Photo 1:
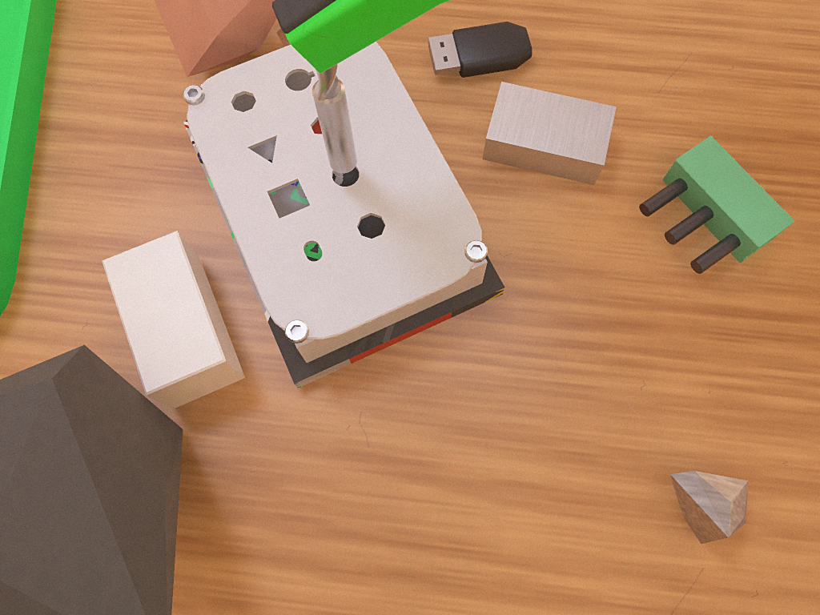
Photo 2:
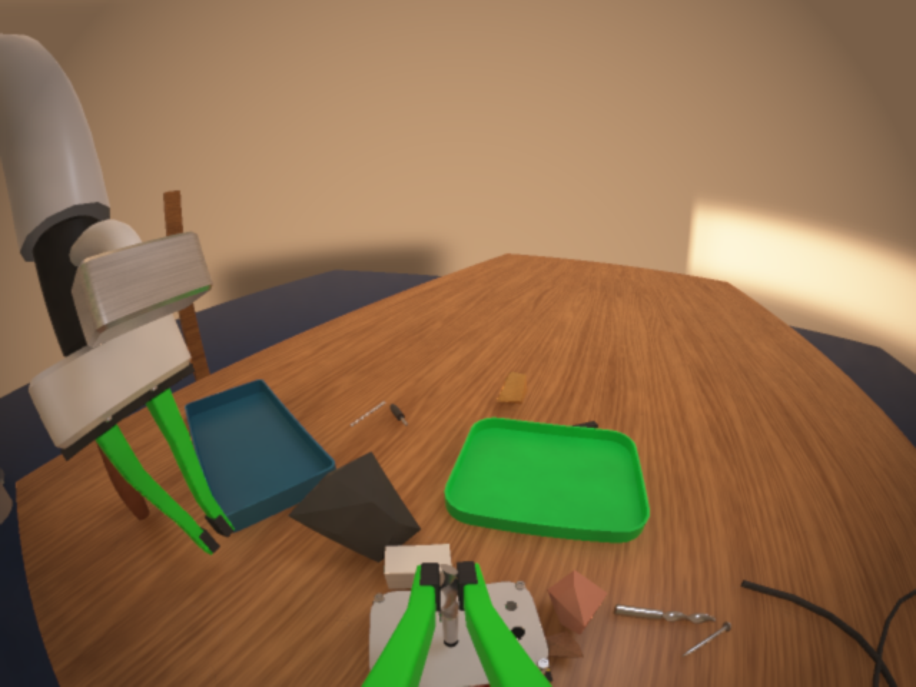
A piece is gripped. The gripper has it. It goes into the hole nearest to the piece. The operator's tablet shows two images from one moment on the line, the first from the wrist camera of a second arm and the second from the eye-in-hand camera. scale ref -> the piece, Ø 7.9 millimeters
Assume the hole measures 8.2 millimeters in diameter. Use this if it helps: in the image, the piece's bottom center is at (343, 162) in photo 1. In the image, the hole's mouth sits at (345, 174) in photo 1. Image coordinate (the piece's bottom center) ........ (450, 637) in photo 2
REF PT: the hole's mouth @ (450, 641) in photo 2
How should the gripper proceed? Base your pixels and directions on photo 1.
It's lined up and straight, so push it straight in.
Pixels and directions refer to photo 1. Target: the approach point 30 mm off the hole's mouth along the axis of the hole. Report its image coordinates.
(333, 114)
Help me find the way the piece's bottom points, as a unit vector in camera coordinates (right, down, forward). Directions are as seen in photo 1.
[0.02, 0.32, 0.95]
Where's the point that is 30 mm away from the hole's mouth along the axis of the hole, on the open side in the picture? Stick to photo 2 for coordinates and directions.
(449, 621)
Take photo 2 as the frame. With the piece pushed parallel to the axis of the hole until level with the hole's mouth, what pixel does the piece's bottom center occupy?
(450, 641)
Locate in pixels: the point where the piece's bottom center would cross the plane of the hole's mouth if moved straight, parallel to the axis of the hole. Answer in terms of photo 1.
(345, 174)
